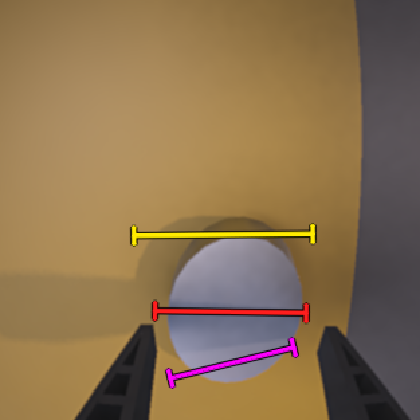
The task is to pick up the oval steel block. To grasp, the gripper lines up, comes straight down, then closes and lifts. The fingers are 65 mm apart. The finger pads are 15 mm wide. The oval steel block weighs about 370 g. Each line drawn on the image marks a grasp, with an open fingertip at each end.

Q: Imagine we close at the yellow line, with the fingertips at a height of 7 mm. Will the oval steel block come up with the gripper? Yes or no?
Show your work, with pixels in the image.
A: Open fingertips: (133, 235) and (312, 233)
Way in: clear.
The fingers overlap it by 7 mm from their tips.
They meet a corner or a slope.
That's too steep for friction to hold.
Answer: No
